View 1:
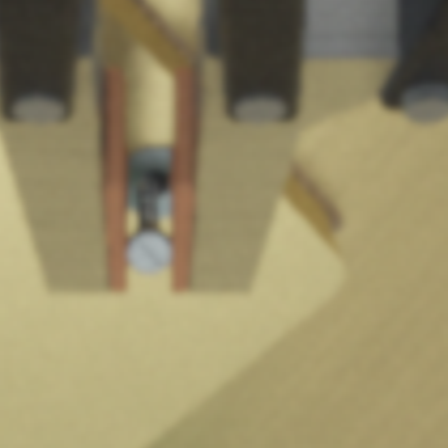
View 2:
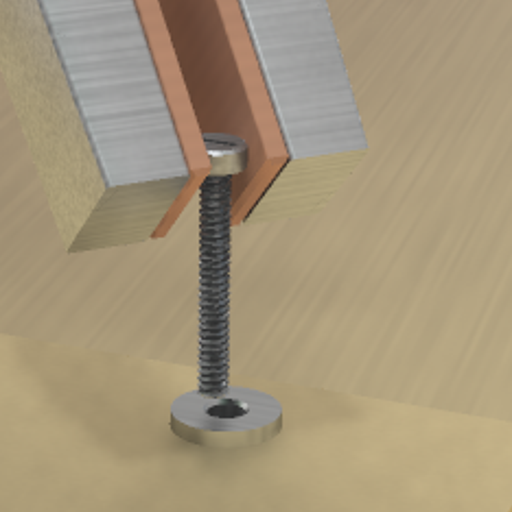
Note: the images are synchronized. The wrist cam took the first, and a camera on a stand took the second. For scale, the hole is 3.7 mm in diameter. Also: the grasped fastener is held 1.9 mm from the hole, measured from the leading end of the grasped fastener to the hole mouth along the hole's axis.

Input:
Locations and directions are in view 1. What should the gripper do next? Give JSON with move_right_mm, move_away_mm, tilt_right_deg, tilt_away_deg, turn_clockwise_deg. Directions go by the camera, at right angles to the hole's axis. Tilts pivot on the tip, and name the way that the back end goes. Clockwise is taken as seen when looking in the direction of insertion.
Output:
{"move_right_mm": 1.4, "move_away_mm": 0.0, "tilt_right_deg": -1, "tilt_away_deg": 1, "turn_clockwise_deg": 0}
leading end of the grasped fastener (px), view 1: (146, 189)
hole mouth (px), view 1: (156, 183)
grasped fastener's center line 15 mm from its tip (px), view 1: (148, 227)
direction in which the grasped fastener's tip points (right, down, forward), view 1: [-0.02, -0.51, 0.86]
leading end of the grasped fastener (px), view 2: (213, 393)
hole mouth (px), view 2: (226, 408)
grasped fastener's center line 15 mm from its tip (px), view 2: (214, 241)
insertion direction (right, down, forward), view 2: [-0.04, 0.89, 0.46]
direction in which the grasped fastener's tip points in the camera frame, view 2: [-0.05, 0.90, 0.44]
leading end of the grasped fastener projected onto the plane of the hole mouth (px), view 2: (213, 411)
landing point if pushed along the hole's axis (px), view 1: (145, 184)
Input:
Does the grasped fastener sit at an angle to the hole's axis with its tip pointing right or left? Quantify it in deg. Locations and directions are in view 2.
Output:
0 degrees
